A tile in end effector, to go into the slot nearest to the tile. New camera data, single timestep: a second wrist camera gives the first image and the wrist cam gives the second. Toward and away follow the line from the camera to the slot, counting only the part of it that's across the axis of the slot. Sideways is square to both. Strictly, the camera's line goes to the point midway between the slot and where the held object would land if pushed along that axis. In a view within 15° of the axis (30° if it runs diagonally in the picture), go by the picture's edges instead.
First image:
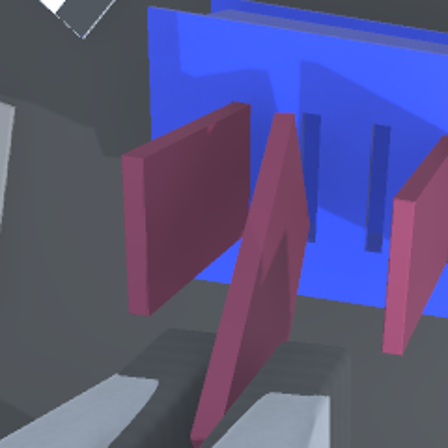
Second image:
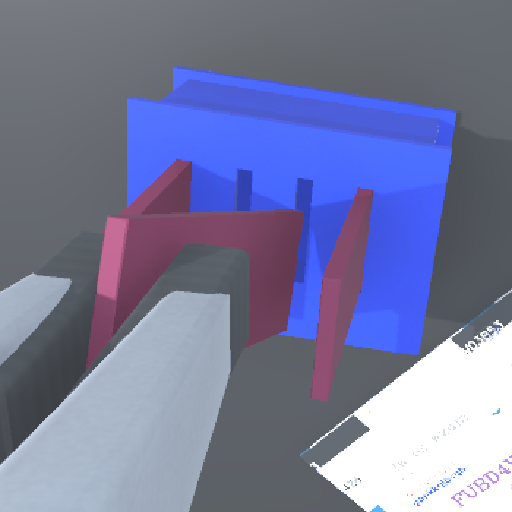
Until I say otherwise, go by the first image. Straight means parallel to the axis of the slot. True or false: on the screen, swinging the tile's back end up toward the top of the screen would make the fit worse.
False
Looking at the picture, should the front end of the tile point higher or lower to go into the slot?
lower
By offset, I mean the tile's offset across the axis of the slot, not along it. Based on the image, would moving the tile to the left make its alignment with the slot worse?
No
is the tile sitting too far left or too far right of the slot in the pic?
too far right
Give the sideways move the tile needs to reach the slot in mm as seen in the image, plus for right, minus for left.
-0.7 mm
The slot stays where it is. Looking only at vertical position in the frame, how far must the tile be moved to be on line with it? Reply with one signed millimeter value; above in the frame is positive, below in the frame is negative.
-4.0 mm
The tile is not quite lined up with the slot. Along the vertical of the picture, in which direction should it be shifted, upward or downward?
Downward
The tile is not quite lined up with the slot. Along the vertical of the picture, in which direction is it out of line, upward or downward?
Upward
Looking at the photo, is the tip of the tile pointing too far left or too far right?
It's pointing too far left.
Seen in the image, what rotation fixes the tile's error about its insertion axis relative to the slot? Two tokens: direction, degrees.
clockwise 3
